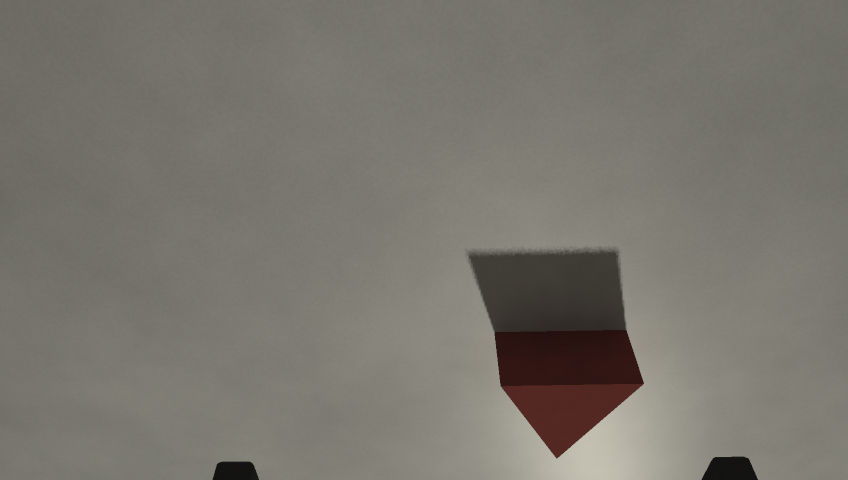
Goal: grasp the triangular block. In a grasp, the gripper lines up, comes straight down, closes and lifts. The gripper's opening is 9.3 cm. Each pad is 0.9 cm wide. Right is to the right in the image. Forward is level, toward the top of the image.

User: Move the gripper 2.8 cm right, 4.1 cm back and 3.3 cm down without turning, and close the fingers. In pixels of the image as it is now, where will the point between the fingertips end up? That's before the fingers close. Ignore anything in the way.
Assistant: (561, 440)

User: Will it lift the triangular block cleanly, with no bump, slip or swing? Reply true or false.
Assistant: false
